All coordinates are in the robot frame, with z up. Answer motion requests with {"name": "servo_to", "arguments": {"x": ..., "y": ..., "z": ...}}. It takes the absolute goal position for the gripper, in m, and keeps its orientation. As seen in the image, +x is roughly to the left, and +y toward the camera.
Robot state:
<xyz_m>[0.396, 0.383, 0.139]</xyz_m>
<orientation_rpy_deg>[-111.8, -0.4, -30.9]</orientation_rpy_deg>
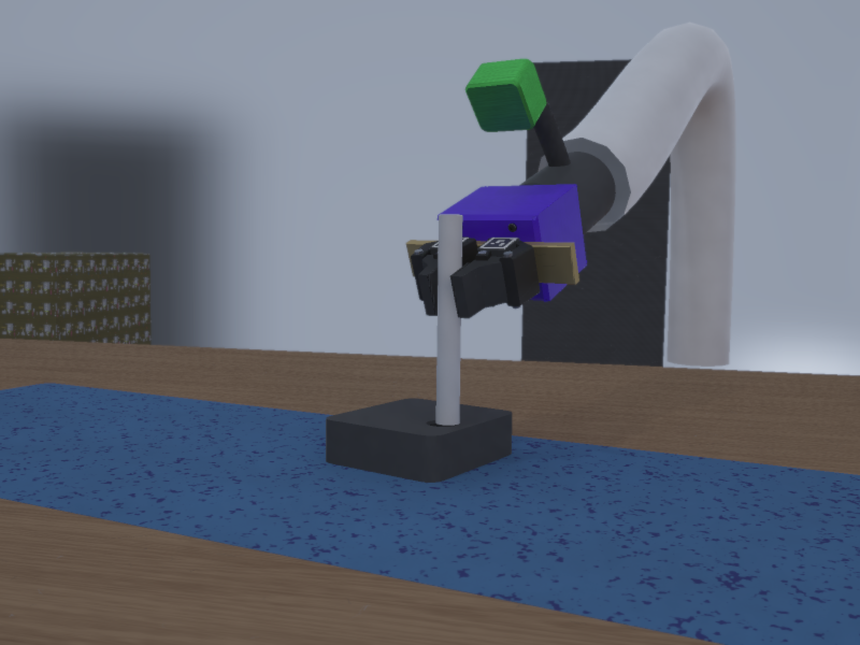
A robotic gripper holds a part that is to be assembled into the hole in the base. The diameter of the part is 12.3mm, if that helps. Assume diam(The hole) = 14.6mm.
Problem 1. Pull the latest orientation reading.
[-111.8, -0.4, -30.9]
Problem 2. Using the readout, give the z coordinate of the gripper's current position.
0.139
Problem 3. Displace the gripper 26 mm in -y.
{"name": "servo_to", "arguments": {"x": 0.396, "y": 0.357, "z": 0.139}}
